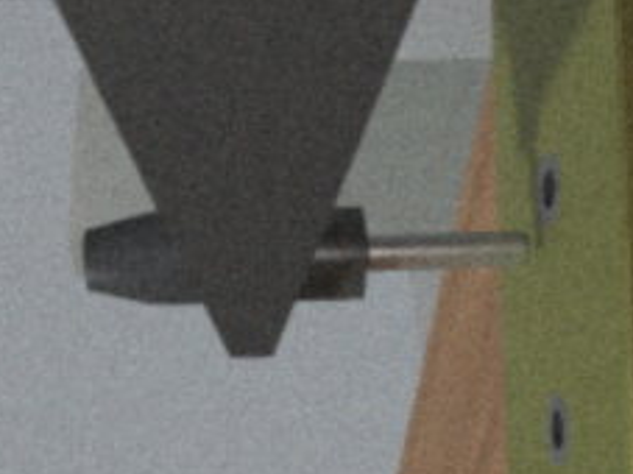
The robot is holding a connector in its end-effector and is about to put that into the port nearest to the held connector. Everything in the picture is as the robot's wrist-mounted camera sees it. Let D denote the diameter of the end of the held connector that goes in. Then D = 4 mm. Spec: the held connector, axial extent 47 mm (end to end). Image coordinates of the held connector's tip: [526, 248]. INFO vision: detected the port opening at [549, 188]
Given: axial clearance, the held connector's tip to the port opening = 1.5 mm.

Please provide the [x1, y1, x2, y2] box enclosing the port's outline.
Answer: [543, 167, 555, 210]
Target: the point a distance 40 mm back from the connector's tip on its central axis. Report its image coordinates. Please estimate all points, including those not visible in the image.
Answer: [158, 258]
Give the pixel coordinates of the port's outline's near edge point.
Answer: [555, 188]
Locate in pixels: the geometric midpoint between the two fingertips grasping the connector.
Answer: [249, 291]
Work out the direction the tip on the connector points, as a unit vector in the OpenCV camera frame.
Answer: [1.00, -0.03, 0.04]
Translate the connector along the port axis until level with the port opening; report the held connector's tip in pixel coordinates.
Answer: [540, 248]
